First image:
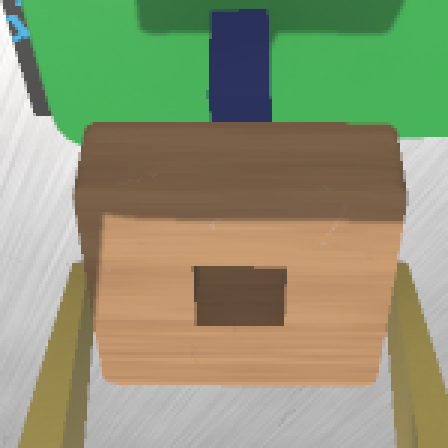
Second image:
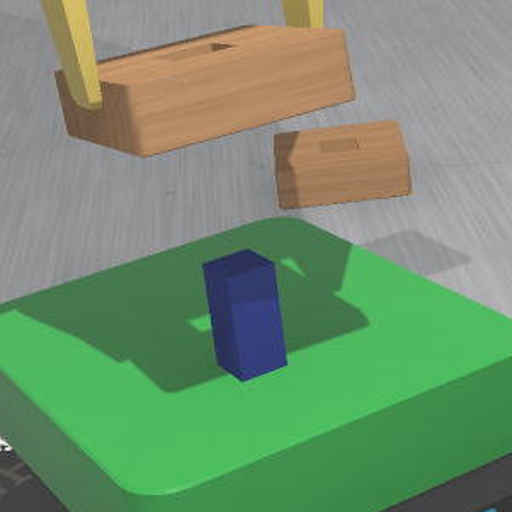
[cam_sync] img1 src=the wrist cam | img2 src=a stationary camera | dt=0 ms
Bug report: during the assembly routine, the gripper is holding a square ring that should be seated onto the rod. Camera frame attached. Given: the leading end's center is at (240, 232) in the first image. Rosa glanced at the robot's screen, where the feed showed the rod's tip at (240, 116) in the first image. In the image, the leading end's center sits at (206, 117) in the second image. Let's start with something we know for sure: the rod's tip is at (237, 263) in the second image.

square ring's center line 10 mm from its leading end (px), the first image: (240, 282)
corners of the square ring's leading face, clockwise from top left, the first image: (82, 121), (399, 122), (370, 323), (110, 322)
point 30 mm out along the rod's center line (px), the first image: (240, 260)
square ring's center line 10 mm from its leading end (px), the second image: (196, 65)
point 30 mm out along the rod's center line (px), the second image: (216, 114)
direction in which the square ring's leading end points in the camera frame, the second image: [0.18, 0.95, 0.25]
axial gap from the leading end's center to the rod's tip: 28.3 mm
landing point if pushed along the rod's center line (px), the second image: (226, 255)
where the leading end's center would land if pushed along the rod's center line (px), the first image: (240, 96)
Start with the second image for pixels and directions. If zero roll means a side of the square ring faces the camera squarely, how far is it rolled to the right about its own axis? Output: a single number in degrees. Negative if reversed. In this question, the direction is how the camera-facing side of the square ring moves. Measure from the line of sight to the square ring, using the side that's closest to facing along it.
22
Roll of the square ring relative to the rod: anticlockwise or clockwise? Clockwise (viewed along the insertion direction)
clockwise
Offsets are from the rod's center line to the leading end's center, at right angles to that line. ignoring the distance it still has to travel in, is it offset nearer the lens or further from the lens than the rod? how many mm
further from the lens, 4.5 mm
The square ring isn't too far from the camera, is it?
Yes, it is.
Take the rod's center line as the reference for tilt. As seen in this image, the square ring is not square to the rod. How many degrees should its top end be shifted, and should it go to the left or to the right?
3 degrees, to the right
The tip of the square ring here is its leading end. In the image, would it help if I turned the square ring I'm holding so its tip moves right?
No
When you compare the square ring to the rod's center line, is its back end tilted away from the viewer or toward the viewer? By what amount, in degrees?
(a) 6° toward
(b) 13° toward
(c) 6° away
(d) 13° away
c
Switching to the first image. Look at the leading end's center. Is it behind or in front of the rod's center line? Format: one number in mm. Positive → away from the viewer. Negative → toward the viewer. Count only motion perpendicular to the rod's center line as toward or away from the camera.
-4.9
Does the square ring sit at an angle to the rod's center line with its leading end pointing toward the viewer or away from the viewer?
away
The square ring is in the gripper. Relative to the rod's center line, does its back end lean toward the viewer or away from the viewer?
toward
